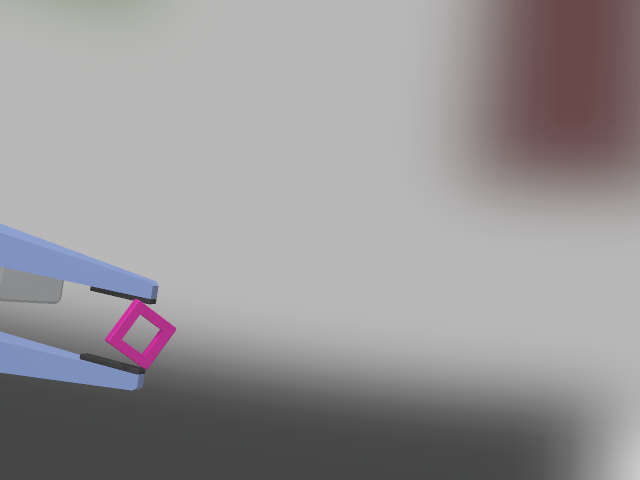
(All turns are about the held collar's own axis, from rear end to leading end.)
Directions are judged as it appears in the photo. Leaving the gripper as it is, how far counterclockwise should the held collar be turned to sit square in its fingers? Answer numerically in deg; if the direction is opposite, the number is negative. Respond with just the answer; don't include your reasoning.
+29.5
